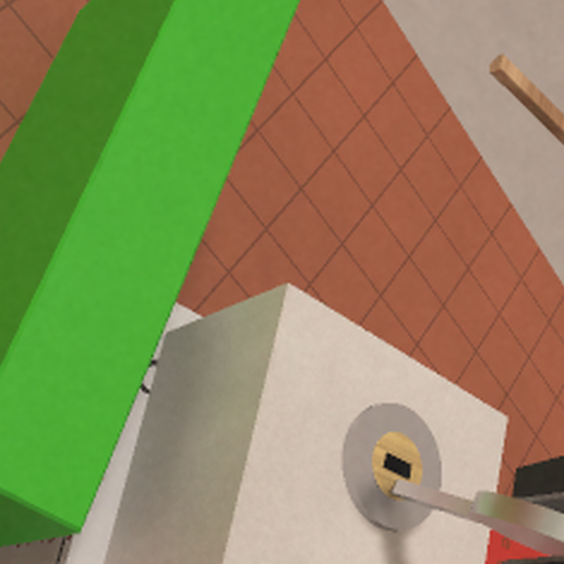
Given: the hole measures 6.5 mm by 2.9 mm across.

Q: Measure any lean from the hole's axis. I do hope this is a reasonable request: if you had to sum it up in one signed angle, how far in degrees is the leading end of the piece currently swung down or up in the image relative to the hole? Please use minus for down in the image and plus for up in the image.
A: +17.2°

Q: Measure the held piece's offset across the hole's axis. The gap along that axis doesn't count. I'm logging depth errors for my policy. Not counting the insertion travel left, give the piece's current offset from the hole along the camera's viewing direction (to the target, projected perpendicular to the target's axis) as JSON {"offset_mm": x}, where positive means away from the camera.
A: {"offset_mm": -2.0}

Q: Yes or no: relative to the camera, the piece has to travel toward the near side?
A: No

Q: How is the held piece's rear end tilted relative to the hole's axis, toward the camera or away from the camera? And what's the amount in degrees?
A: Toward, 5.3 degrees

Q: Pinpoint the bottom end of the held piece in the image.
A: [395, 488]

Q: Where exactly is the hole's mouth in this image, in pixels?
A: [397, 466]

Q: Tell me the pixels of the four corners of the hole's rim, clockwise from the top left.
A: [385, 451], [412, 464], [409, 480], [382, 467]

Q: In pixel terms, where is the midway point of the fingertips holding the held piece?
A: [529, 543]

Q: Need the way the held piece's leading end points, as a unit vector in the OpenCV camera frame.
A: [-0.65, -0.22, 0.73]

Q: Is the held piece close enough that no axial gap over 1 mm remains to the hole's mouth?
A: Yes

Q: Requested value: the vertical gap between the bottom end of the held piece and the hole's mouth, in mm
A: 0.6 mm

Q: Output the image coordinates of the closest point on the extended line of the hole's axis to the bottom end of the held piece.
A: [400, 465]

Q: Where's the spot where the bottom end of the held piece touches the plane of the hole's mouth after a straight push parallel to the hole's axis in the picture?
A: [393, 488]
